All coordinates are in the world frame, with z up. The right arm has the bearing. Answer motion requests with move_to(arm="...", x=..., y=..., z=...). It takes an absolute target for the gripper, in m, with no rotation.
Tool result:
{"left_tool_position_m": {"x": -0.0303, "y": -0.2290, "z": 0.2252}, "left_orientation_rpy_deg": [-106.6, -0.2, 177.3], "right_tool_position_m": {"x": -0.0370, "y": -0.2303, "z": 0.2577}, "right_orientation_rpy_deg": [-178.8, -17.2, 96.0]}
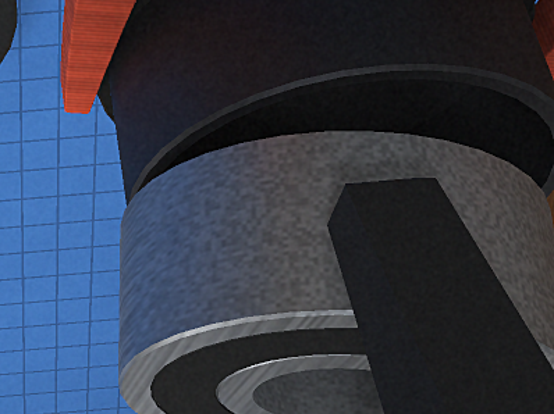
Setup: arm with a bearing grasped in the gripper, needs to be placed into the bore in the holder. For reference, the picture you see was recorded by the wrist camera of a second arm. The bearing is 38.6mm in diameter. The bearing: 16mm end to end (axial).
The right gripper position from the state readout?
{"x": -0.0370, "y": -0.2303, "z": 0.2577}

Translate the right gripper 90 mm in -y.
move_to(arm="right", x=-0.0370, y=-0.3203, z=0.2577)

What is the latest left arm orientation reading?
[-106.6, -0.2, 177.3]
